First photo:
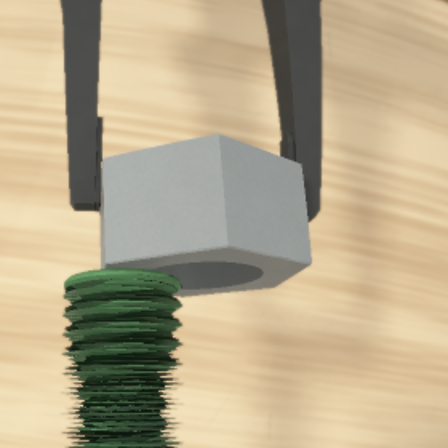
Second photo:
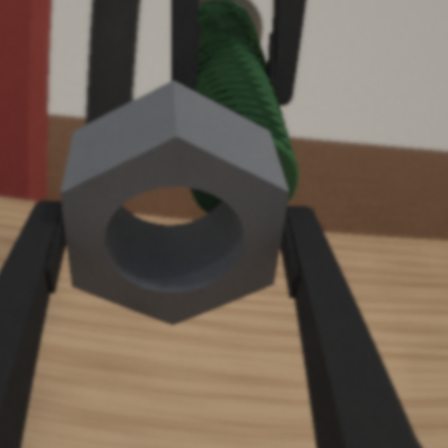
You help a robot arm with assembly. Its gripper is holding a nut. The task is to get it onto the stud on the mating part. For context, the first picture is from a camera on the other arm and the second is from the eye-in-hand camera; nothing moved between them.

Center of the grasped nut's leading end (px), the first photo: (200, 276)
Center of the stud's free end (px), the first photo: (122, 281)
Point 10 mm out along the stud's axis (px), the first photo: (122, 232)
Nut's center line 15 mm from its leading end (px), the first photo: (196, 205)
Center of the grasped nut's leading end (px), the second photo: (171, 177)
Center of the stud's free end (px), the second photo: (244, 183)
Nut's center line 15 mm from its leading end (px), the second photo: (173, 224)
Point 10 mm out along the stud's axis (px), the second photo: (249, 213)
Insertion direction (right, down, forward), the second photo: [-0.01, -0.49, 0.87]
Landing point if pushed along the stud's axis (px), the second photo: (171, 175)
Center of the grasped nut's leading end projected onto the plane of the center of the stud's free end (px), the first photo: (201, 281)
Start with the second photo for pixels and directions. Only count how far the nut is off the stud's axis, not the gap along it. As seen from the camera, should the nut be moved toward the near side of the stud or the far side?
far
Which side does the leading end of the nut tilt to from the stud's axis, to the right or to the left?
Left
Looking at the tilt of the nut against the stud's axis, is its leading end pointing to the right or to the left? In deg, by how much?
Left, 2°
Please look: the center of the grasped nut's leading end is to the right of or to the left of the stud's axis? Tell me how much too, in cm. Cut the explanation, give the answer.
Left, 1.5 cm
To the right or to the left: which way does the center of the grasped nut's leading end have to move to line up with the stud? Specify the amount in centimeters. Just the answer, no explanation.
Right, 1.5 cm
